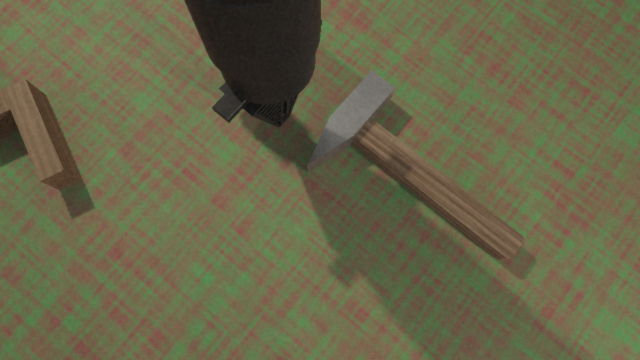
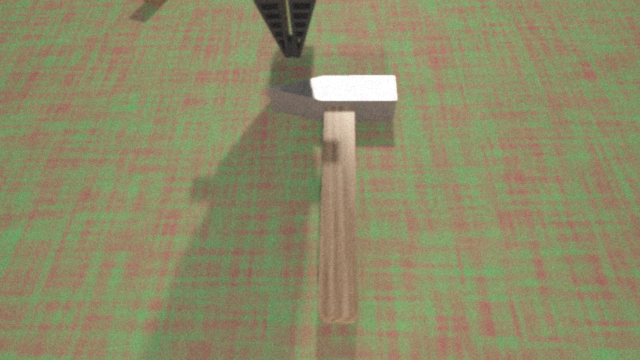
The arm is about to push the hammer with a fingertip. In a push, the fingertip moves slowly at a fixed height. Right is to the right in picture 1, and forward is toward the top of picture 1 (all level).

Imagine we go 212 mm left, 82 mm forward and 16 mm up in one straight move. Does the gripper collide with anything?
No
